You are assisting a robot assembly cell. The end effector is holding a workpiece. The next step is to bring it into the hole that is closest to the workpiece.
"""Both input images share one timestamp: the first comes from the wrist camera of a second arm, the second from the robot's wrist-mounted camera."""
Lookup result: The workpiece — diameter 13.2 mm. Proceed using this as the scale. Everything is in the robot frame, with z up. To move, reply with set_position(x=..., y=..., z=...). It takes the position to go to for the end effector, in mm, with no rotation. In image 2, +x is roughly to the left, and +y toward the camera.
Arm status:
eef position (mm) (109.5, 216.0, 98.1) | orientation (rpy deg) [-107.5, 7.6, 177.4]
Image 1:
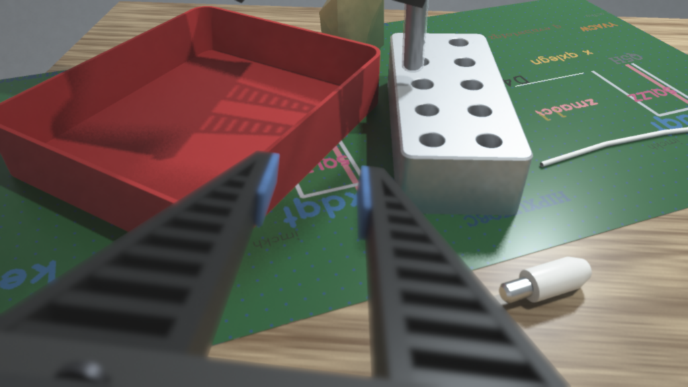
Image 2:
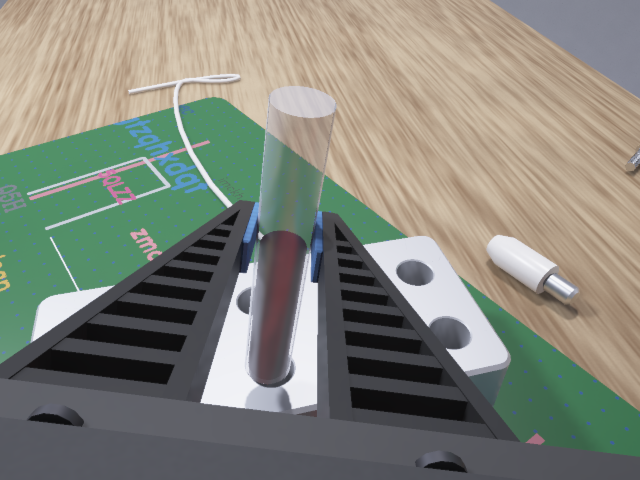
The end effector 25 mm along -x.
set_position(x=84.5, y=216.0, z=98.1)
